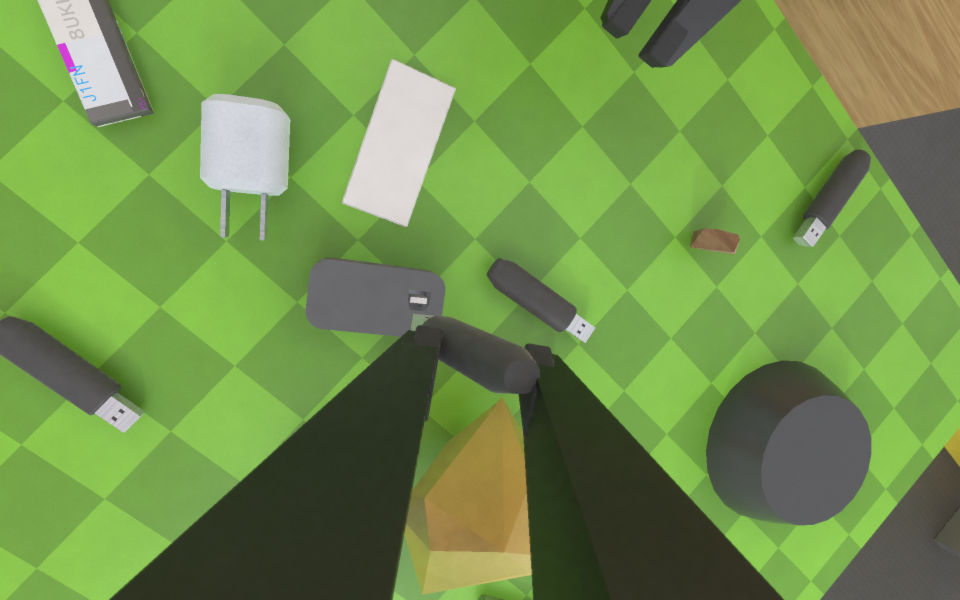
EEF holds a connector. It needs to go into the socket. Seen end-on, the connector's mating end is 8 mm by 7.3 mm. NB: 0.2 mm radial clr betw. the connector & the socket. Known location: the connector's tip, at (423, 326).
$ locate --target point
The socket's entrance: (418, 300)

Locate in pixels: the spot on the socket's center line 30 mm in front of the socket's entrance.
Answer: (430, 312)

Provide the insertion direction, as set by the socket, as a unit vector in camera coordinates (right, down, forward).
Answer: [-0.25, -0.12, 0.96]

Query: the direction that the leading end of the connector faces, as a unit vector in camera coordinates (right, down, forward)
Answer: [-0.49, -0.15, 0.86]

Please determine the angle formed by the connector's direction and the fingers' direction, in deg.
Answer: 31°

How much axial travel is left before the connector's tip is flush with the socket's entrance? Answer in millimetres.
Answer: Unclear when looking along the axis: probably 34 to 55 mm. A side view would settle it.

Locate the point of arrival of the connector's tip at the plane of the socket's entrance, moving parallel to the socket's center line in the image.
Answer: (407, 305)

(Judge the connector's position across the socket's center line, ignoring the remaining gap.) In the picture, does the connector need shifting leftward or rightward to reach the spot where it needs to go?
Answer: It needs shifting rightward.

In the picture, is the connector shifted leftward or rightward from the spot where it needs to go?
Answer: It's shifted leftward.

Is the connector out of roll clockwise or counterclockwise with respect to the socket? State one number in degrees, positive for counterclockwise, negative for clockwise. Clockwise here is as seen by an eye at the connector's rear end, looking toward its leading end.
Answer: -2

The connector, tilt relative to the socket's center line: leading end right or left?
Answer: left

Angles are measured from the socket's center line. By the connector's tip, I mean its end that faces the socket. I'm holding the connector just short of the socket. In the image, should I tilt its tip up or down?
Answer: Down

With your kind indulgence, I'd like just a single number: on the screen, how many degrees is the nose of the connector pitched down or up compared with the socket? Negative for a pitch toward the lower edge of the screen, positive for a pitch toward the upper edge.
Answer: +2°

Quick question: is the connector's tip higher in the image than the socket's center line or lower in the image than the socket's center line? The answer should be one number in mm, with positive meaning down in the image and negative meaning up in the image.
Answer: 2

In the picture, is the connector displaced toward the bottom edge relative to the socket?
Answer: Yes

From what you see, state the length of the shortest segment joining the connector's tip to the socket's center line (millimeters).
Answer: 5 mm
